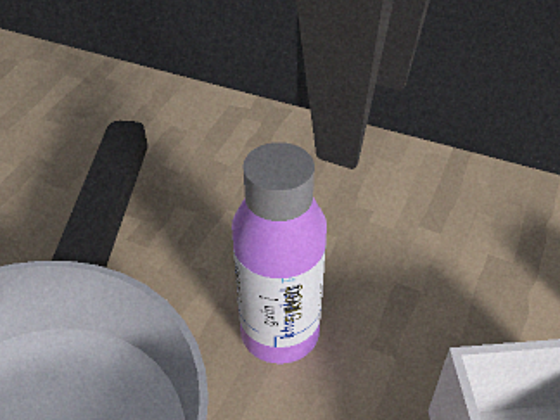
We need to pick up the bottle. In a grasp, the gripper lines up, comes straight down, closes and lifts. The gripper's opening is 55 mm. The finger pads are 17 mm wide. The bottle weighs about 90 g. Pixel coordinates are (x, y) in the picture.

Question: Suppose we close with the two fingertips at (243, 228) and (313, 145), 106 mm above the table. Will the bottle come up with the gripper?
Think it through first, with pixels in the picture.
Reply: Way in: clear.
The fingers overlap it by 7 mm from their tips.
Width at the pads: 27 mm
Once gripped, the pads press on it head-on.
Weight: about 90 g
Center of mass: (279, 267), 2 mm horizontally from the middle of where it's gripped
The pads can hold that.
Answer: Yes.
